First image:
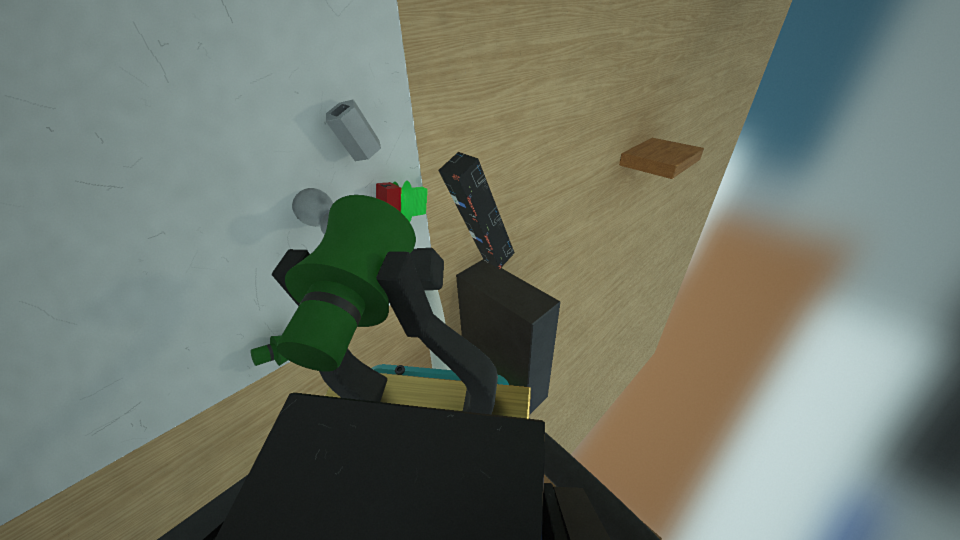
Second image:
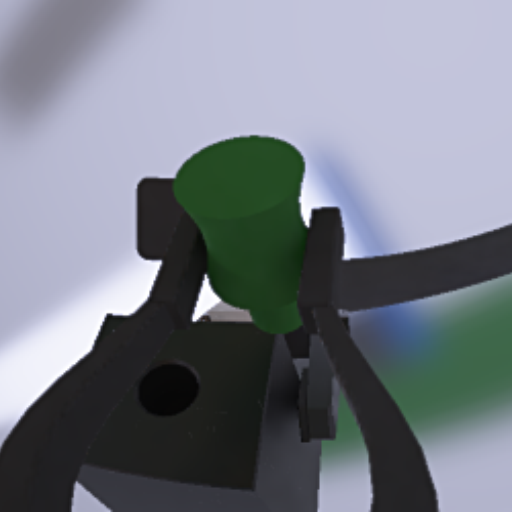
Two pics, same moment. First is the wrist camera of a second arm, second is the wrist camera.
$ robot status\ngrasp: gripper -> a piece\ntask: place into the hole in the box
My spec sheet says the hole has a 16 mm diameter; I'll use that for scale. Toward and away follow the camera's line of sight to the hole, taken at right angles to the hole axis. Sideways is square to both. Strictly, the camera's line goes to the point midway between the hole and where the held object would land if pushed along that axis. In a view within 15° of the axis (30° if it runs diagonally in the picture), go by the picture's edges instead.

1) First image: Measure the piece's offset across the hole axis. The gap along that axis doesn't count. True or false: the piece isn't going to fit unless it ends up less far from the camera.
False

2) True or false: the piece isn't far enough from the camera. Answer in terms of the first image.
True

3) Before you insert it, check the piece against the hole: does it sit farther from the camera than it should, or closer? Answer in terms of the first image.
Closer

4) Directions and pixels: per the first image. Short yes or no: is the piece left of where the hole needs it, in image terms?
Yes

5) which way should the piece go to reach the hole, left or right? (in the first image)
right

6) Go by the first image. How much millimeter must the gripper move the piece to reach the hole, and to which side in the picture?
34.0 mm to the right
